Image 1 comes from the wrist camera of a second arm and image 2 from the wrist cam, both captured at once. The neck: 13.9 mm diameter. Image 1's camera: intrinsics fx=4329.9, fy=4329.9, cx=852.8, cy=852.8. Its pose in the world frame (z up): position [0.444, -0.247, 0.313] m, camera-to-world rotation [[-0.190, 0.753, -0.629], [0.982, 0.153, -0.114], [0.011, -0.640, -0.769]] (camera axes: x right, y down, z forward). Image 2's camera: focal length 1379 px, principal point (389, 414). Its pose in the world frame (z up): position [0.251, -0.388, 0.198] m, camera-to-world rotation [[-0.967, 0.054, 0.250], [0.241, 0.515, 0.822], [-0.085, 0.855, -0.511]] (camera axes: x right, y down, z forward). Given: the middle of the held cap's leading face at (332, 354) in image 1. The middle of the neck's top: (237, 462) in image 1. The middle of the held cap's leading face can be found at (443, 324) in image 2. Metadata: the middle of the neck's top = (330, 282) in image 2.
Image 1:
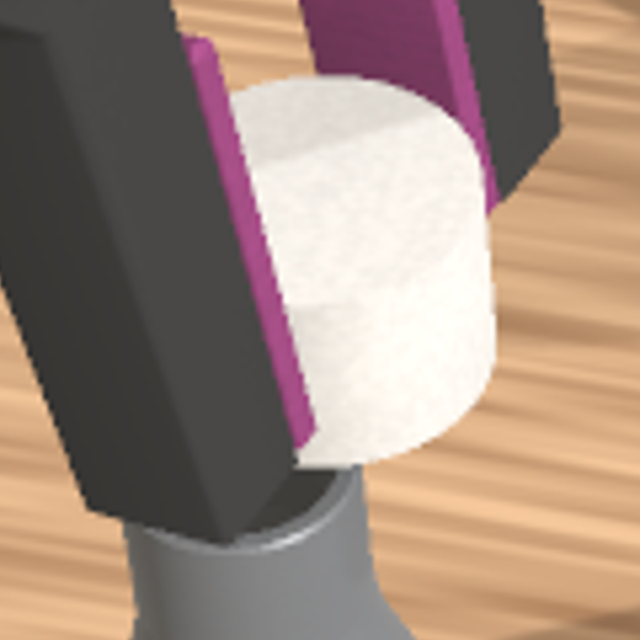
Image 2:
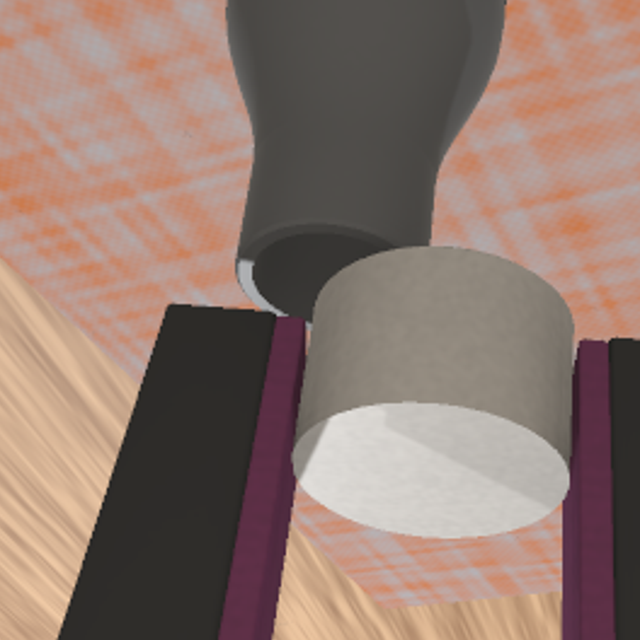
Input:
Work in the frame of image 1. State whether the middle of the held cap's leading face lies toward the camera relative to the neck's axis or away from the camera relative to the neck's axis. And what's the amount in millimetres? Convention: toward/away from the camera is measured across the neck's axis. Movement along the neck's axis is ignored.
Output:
Away, 5.9 mm
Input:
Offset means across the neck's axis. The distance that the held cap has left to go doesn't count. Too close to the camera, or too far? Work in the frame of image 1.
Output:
Too far.
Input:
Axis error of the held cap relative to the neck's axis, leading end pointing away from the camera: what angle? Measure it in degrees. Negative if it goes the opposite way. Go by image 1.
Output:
0
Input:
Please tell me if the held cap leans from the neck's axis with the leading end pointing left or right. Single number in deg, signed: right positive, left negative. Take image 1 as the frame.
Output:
1
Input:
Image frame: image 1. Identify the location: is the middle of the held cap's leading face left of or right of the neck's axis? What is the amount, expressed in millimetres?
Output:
Right, 6.1 mm
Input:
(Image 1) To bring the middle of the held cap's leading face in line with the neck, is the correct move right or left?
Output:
Left
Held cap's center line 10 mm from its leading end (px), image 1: (316, 223)
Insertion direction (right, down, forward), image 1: [-0.01, 0.64, 0.77]
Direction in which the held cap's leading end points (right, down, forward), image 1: [0.00, 0.64, 0.77]
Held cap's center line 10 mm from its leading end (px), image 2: (432, 443)
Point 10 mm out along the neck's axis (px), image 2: (314, 399)
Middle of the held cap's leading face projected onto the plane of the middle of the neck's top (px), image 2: (445, 303)
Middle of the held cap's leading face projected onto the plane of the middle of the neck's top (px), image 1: (335, 378)
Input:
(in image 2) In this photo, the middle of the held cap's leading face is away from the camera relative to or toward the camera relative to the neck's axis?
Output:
Away
